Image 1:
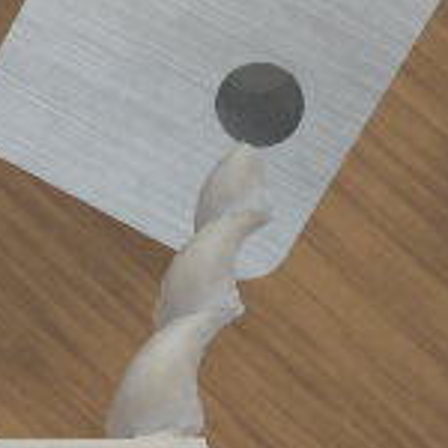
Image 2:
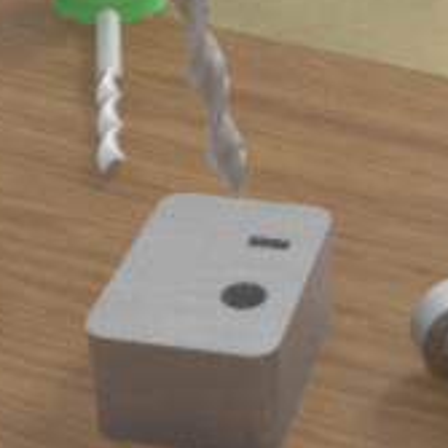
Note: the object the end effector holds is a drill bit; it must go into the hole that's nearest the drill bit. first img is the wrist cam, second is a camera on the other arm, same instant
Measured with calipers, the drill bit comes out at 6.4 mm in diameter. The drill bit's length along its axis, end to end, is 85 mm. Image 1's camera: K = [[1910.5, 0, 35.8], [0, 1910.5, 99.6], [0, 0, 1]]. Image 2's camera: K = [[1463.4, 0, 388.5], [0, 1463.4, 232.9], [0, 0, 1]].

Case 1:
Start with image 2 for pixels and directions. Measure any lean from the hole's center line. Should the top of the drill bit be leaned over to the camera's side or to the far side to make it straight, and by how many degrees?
To the far side, 10 degrees.
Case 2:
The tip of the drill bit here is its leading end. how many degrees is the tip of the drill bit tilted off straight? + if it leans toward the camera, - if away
-10°
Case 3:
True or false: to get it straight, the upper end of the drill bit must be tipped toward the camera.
False
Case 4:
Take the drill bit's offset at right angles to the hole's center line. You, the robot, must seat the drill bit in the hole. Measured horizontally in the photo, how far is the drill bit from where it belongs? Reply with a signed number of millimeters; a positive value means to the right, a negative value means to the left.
-1.3 mm
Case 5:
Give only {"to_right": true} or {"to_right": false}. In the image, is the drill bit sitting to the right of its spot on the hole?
{"to_right": false}
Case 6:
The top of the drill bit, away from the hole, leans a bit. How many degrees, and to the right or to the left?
8° to the left
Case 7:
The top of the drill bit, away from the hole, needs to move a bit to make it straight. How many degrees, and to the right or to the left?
8° to the right
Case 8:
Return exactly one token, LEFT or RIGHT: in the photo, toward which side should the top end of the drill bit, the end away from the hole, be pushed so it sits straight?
RIGHT
